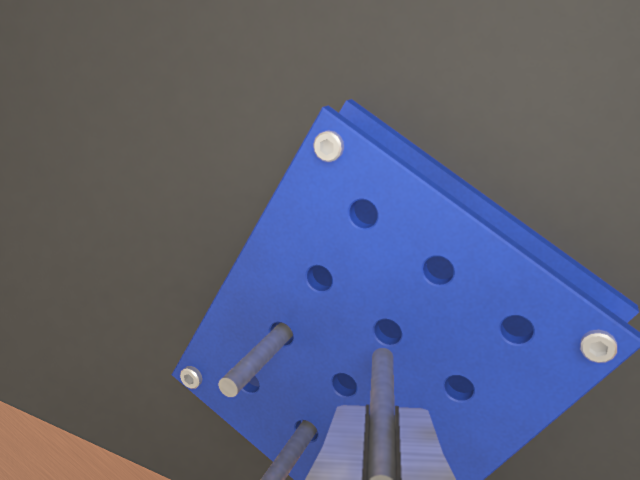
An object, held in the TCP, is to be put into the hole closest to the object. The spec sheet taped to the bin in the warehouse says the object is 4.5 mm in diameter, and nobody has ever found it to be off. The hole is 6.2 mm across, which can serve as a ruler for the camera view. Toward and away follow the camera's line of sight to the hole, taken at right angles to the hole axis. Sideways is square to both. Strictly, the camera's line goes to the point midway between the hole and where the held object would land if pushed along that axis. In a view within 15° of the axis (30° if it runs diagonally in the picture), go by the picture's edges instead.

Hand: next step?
Tilt the object's tail end 15° left and 8° farther from the camera, pivoting on its tip. Shift the object 1.9 mm left and 2.8 mm closer to the camera. Then guide it straight in.
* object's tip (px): (382, 357)
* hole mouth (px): (387, 332)
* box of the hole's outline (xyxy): [373, 319, 401, 345]
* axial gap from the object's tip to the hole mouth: 4.6 mm
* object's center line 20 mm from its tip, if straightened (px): (349, 411)
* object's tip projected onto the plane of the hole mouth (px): (389, 346)
